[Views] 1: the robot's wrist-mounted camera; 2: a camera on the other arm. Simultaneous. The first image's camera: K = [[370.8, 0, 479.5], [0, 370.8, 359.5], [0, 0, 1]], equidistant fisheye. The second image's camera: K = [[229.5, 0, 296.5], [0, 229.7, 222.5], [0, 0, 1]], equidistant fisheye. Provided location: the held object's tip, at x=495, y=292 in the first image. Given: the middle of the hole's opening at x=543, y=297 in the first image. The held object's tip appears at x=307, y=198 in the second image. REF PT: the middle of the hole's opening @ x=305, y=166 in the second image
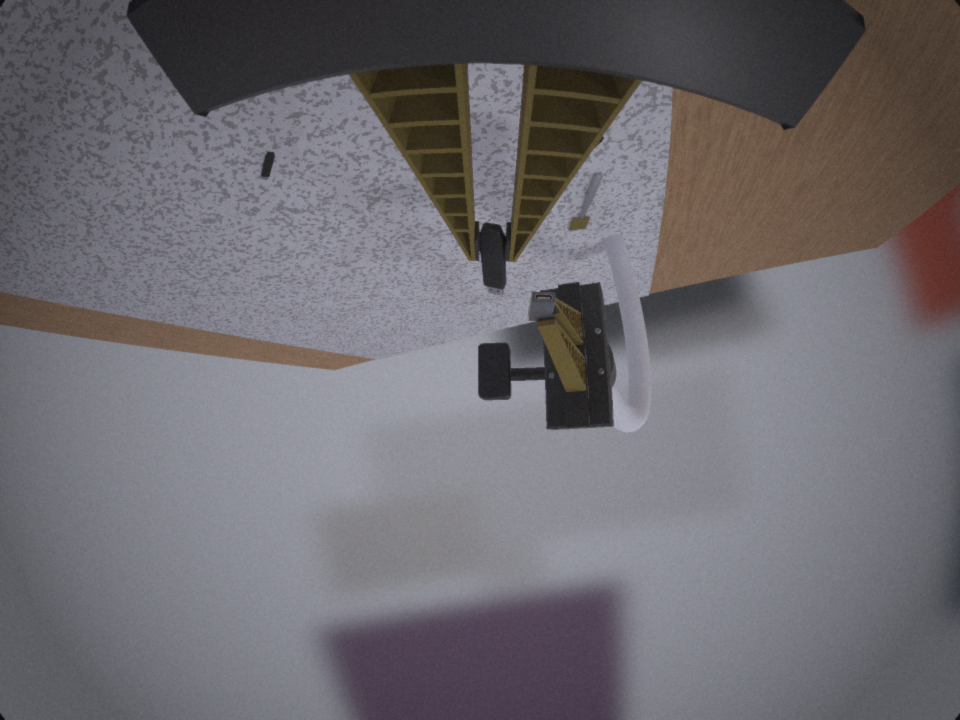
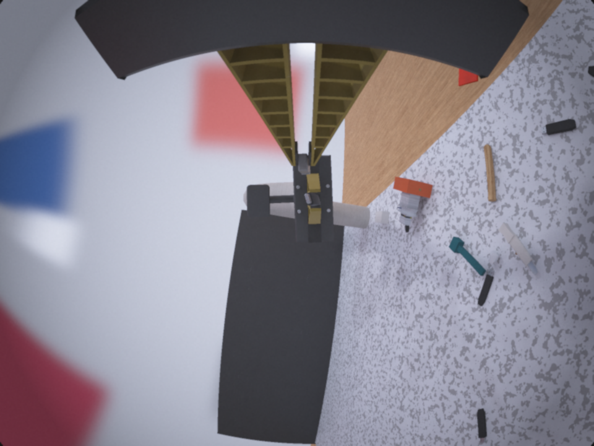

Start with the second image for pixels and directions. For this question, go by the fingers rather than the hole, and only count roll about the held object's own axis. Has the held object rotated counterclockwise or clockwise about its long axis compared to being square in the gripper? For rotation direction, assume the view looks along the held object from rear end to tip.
Clockwise

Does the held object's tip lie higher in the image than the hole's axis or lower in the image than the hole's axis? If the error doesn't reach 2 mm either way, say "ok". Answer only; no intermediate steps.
Lower

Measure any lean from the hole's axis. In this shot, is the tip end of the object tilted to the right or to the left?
It's tilted to the left.

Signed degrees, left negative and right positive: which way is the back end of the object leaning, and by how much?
+9°

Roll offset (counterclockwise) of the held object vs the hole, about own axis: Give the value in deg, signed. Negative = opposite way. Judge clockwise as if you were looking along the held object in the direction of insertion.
-15

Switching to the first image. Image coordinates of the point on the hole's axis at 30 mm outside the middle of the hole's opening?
x=551, y=265

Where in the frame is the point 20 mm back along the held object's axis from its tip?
x=493, y=266

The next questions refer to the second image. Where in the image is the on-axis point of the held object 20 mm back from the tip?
x=312, y=199

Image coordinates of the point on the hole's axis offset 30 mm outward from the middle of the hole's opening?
x=308, y=171

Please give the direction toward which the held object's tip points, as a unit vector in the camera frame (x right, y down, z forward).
[-0.28, 0.06, -0.96]

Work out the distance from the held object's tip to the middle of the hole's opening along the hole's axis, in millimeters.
4

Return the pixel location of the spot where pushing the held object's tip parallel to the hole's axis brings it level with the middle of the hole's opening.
x=306, y=198

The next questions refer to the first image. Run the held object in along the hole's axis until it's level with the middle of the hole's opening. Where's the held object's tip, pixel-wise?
x=495, y=296
